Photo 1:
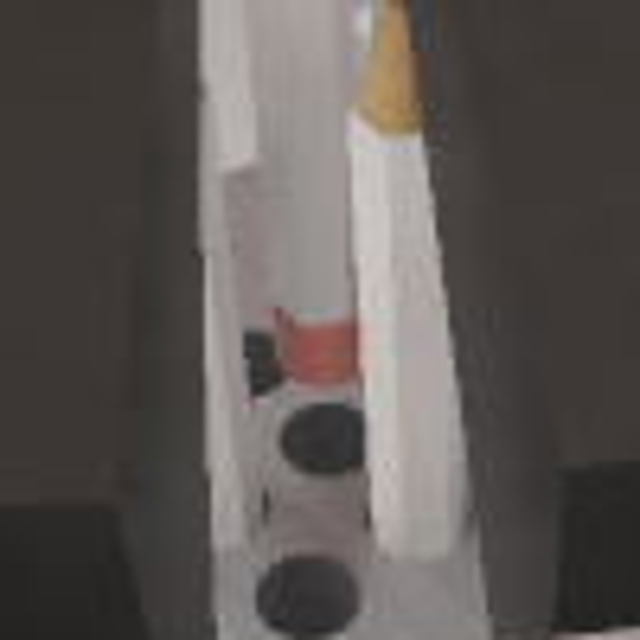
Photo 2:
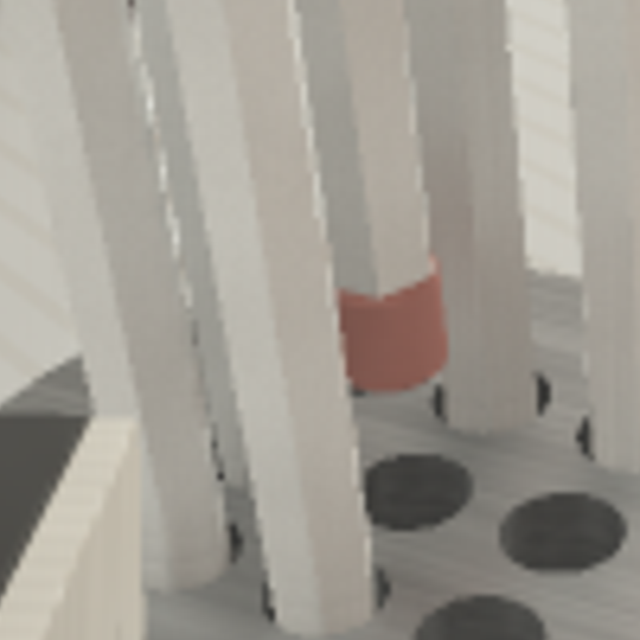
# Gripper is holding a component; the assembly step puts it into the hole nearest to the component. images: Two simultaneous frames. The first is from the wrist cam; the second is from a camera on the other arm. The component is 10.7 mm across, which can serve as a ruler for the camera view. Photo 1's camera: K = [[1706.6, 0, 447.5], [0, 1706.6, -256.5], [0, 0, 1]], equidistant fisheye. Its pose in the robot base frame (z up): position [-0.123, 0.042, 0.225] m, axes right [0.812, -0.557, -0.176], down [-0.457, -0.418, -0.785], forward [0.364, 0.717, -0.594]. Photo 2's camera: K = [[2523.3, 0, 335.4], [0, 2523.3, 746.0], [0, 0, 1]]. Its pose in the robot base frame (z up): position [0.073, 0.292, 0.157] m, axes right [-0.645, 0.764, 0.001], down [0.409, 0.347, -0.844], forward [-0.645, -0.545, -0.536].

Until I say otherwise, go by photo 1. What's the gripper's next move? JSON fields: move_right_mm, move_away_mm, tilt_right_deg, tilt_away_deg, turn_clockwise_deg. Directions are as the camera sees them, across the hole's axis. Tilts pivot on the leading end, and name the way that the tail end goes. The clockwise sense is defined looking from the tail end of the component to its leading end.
{"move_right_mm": -0.3, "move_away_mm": 0.0, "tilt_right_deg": 0, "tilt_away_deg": 0, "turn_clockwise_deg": 0}
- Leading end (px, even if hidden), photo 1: x=323, y=359
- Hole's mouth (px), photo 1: x=328, y=439
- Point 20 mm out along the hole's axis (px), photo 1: x=318, y=331
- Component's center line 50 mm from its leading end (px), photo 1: x=300, y=19
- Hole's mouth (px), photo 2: x=411, y=491
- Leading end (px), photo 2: x=392, y=365
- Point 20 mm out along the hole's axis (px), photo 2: x=390, y=321
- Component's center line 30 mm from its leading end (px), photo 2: x=355, y=78
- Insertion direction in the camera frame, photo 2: [0.12, 0.72, 0.69]
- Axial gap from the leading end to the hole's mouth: 15.1 mm
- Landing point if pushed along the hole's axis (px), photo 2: x=408, y=492
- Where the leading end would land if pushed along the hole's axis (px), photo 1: x=330, y=439
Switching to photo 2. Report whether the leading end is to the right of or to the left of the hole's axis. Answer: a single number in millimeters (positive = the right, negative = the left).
-0.3
